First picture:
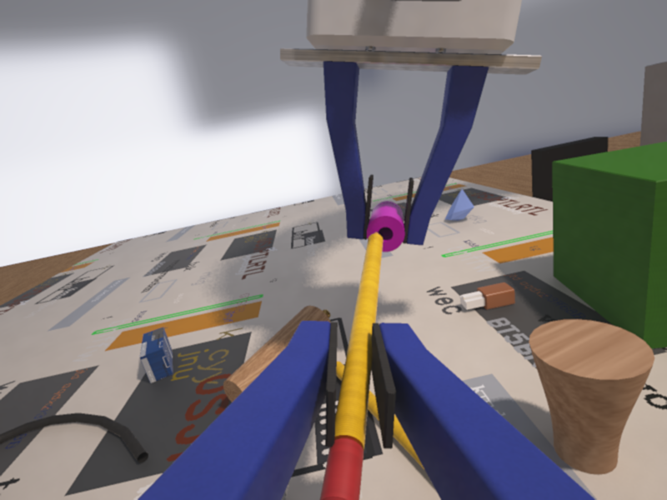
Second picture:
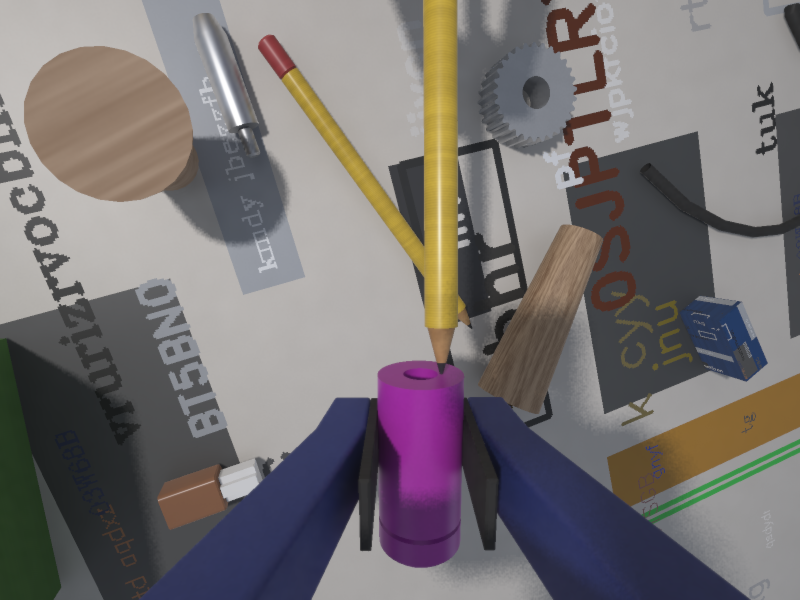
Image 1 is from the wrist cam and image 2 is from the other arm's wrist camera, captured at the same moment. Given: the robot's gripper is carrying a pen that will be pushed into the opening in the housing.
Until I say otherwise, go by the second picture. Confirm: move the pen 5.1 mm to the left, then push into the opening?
Not yet. Tilt the pen's tail end 7 degrees nearer to the camera, pivoting on its leading end. Then make that move, and guide it straight in.
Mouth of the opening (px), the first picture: x=385, y=234
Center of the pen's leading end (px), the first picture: x=376, y=232
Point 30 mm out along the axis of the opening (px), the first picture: x=384, y=250
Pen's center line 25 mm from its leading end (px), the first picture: x=374, y=251
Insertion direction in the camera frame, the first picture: [0.16, -0.31, 0.94]
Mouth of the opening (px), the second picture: x=420, y=373
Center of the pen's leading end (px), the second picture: x=441, y=373
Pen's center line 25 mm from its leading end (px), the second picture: x=441, y=272
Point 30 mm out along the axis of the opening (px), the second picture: x=421, y=252
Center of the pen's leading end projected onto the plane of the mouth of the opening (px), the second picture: x=441, y=374
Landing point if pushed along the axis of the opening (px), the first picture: x=376, y=232
